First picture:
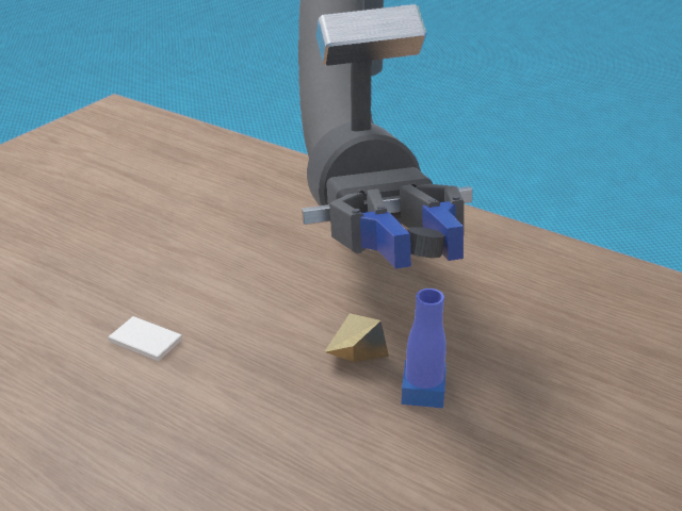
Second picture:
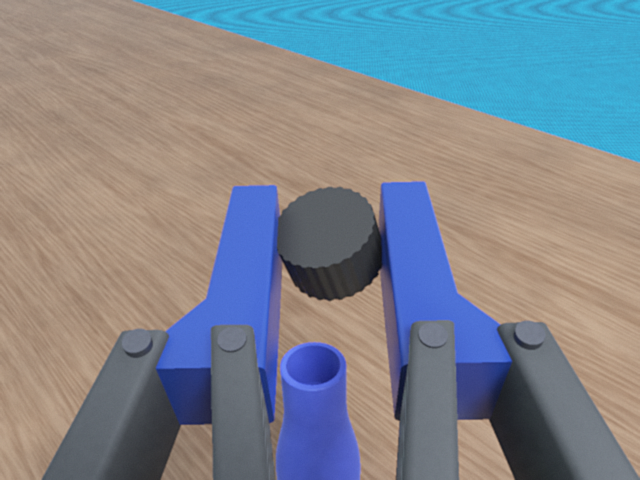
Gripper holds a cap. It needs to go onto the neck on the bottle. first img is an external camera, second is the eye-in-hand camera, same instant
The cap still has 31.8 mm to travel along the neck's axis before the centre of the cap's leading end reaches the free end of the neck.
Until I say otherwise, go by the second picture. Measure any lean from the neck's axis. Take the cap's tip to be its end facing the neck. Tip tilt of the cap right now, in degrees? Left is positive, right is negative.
-13°
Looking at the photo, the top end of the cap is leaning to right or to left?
left
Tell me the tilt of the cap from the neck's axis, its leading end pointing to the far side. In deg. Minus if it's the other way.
16
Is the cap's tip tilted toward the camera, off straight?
No.
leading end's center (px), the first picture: (423, 252)
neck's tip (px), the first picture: (430, 296)
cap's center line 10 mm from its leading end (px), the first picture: (426, 235)
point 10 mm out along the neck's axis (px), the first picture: (431, 282)
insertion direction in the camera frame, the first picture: [0.00, 0.82, 0.57]
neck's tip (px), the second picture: (313, 364)
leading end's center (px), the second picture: (336, 259)
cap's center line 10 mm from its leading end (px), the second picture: (324, 230)
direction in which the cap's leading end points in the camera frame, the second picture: [0.25, 0.61, 0.75]
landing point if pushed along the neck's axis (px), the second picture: (337, 364)
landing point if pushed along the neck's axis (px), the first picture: (420, 297)
